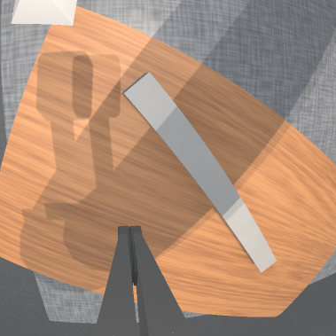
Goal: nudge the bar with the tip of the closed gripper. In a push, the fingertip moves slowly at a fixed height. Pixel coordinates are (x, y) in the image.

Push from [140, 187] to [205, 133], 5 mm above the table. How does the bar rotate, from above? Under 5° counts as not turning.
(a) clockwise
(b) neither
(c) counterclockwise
a
